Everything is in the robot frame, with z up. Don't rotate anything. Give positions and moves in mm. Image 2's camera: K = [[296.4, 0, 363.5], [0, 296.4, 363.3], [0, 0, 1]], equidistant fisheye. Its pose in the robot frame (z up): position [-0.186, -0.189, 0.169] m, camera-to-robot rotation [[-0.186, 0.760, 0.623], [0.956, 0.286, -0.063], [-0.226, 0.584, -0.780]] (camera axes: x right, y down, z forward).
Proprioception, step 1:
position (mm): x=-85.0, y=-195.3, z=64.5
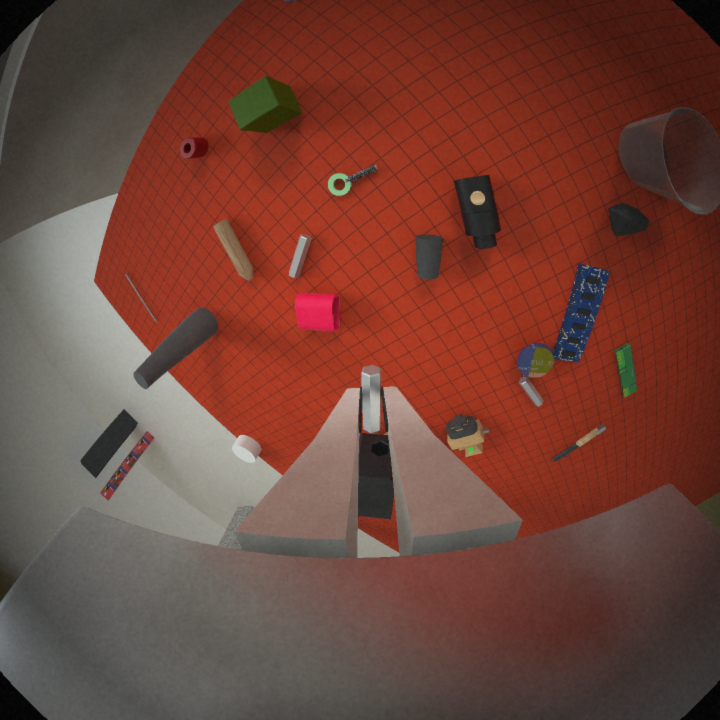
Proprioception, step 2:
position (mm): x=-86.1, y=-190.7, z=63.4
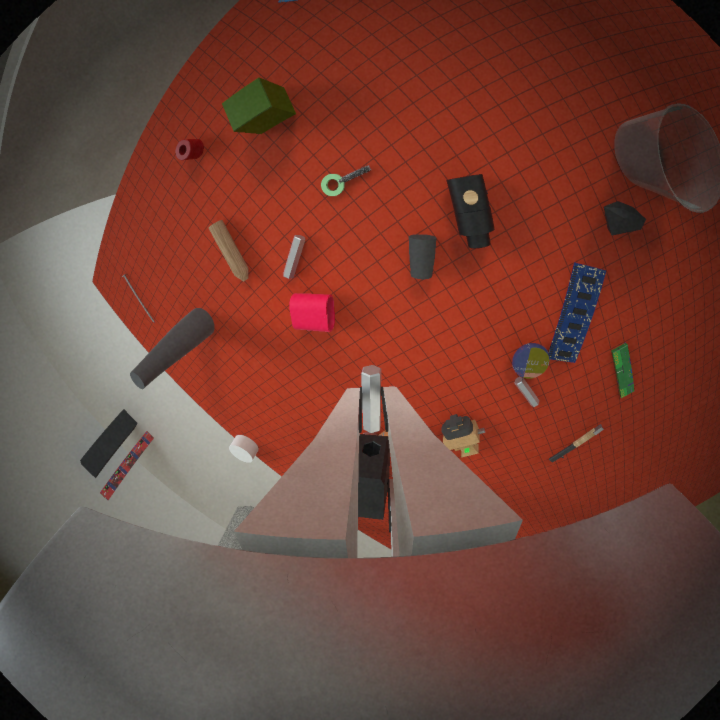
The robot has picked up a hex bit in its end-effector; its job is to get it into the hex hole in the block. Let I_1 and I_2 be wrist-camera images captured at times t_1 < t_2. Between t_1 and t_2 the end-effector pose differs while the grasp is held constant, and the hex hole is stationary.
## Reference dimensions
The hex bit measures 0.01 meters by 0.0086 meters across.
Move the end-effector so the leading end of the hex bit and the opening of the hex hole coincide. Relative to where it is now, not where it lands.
x=11.2, y=3.4, z=5.7
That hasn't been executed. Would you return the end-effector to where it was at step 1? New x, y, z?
x=-85.0, y=-195.3, z=64.5
